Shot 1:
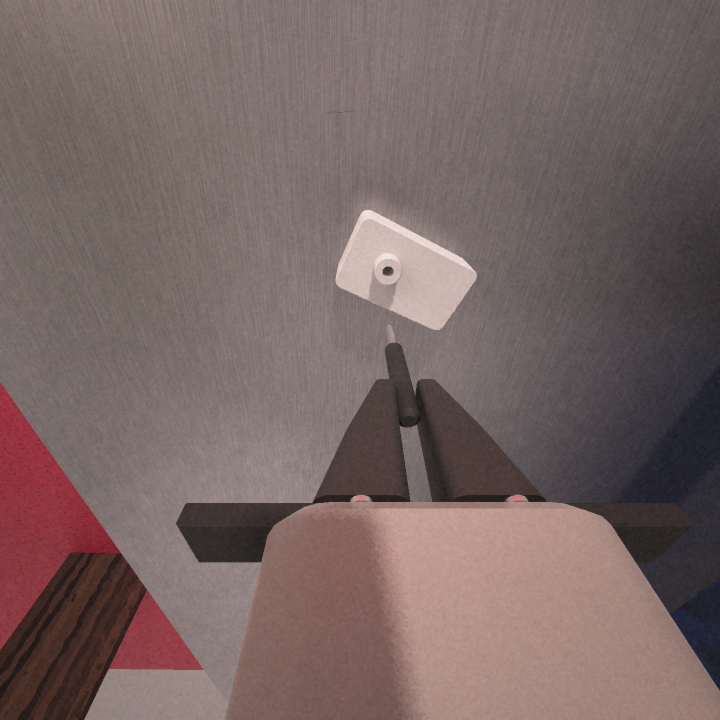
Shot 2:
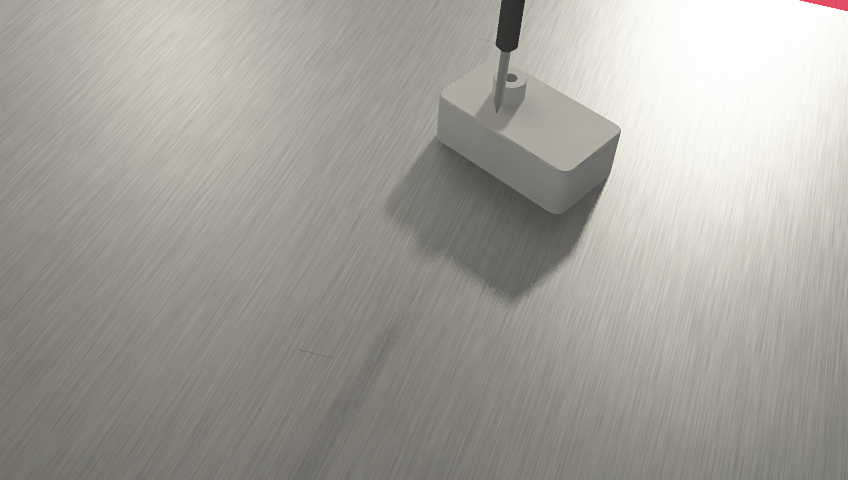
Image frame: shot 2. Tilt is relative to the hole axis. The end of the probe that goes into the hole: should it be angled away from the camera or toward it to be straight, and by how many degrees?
Away from the camera, 4°
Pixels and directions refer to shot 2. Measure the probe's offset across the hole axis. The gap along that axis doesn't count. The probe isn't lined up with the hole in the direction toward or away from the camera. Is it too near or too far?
Too near
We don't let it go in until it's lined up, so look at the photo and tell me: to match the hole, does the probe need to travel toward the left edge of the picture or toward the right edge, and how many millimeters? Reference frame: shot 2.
Toward the right edge, 4.0 mm
